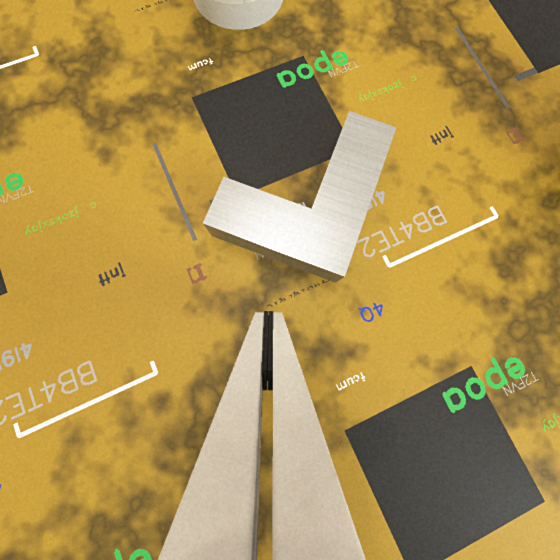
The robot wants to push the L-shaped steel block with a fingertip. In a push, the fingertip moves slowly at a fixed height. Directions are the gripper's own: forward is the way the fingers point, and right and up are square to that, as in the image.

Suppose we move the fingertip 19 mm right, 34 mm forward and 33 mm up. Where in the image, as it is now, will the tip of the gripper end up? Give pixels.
(303, 233)

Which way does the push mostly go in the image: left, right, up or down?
up

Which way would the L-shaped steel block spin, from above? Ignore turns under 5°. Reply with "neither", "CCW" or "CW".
neither
